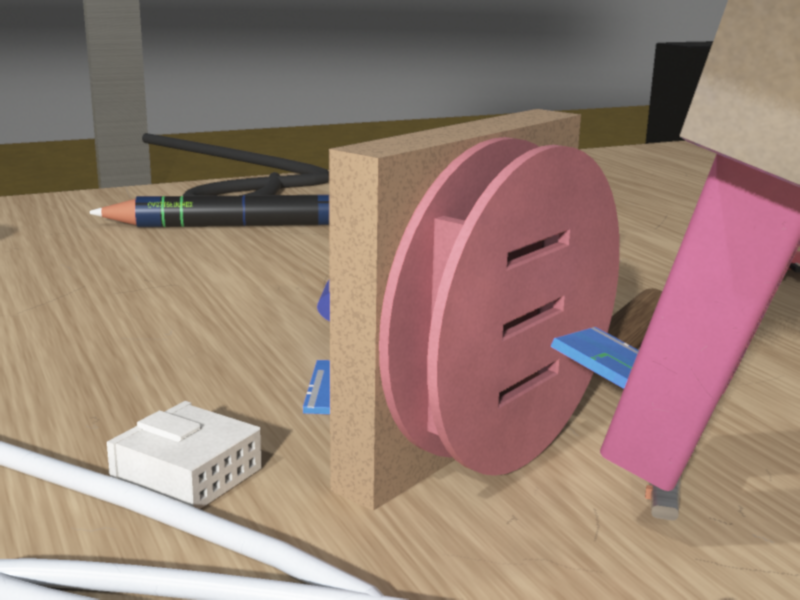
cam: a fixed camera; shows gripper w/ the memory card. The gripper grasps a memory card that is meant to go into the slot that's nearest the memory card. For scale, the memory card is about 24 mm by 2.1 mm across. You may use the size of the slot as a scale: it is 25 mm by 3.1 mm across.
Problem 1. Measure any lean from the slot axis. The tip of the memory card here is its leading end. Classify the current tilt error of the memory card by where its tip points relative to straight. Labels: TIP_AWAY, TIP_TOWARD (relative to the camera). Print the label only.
TIP_TOWARD

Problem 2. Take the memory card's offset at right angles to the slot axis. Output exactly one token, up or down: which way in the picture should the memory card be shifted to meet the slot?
up

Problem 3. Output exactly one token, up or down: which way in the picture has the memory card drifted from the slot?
down

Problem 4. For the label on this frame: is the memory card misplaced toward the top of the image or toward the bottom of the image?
Bottom

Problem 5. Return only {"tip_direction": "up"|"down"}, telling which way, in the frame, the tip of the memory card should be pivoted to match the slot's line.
{"tip_direction": "down"}

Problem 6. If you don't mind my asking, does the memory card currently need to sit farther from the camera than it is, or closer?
closer

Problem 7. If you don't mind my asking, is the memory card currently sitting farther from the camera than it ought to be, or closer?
farther

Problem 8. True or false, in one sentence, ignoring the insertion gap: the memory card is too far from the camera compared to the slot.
True, it is too far from the camera.
